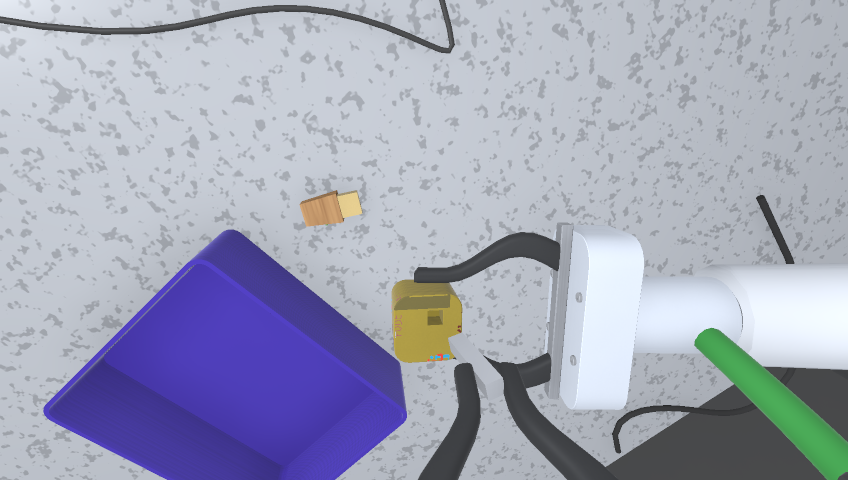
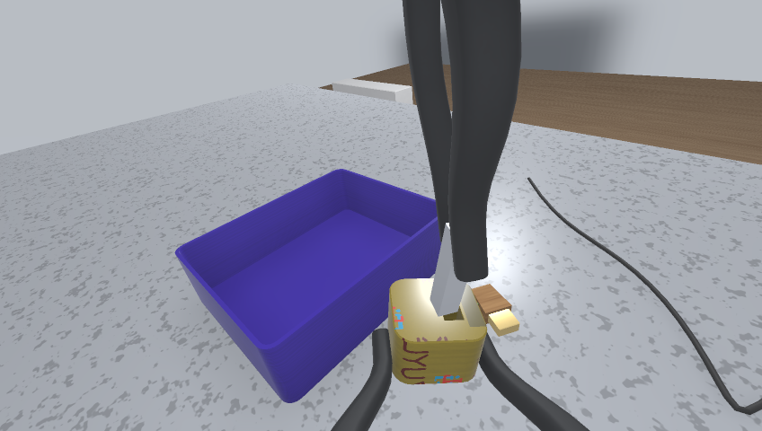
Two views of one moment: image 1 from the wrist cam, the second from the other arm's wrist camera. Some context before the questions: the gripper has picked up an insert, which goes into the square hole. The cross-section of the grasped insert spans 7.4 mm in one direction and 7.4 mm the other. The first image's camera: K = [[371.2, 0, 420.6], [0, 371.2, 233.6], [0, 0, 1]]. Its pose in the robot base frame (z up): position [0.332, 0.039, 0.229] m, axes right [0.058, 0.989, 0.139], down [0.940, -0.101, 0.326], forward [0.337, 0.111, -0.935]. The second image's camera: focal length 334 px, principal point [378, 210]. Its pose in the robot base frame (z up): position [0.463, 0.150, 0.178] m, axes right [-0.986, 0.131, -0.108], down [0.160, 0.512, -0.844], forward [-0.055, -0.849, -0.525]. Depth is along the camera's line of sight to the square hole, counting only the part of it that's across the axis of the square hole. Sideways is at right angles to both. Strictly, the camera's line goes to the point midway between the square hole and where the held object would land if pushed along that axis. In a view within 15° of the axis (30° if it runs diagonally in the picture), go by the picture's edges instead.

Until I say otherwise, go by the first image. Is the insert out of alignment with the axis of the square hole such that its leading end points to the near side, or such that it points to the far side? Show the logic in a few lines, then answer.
If it were straight, the insert would be seen about 31° from end-on
It's seen about 36° from end-on
Its tail end leans 36 - 31 = 5° to the far side, so its leading end points to the near side
=> Near side

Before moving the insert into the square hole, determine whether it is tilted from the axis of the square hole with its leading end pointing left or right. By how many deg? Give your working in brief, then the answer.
Leading end at [456, 341]
30 mm back along its center line: [486, 377]
If it were straight, that would be at [473, 379]
The difference has a component of 12.6 px right
At about 2.54 px/mm, that's 12.6 / 2.54 = 5.0 mm
Its tail end leans asin(5.0 / 30) = 10° that way, so its leading end points left
=> 10° left

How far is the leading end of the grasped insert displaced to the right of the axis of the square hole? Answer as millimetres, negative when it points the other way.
5.1

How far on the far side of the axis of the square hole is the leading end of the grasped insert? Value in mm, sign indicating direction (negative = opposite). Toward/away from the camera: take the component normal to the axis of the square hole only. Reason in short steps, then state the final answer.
The first image: leading end at [456, 341], square hole at [435, 317]
The second image: leading end at [443, 305], square hole at [451, 312]
Let g be the gap along the axis, d the offset away from the first image's camera, and s the offset to the right in the first image
s ≈ 5.1 mm
In the first image it looks 13.8 mm out along the axis: 0.44 g + 0.9 d - 0.03 s = 13.8
In the second image it looks 1.6 mm out along the axis: 0.7 g - 0.49 d - 0.52 s = 1.6
Solving: g = 12.6 mm, d = 9.3 mm
=> 9.3

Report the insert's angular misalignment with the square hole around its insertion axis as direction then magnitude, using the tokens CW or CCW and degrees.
CCW 14

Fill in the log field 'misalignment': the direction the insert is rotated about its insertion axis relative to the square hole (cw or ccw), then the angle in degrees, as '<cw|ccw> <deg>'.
ccw 14

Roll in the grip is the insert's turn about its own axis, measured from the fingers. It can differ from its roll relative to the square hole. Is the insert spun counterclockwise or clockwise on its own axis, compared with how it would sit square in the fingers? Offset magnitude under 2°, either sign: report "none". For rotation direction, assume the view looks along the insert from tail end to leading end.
Counterclockwise

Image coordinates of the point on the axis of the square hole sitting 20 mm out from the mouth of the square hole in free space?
[442, 336]

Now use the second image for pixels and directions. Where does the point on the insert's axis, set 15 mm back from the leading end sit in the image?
[450, 279]

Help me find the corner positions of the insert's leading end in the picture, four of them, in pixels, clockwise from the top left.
[429, 299], [448, 294], [457, 311], [438, 316]

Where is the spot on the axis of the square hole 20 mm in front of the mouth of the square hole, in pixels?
[459, 274]

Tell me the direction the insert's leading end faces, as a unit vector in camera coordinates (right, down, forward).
[-0.02, 0.76, 0.65]

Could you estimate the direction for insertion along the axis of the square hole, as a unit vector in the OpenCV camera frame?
[-0.02, 0.86, 0.51]

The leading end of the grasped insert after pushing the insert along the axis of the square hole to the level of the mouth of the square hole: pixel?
[439, 329]

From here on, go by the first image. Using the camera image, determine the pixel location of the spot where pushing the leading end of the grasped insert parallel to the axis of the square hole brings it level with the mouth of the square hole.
[451, 329]
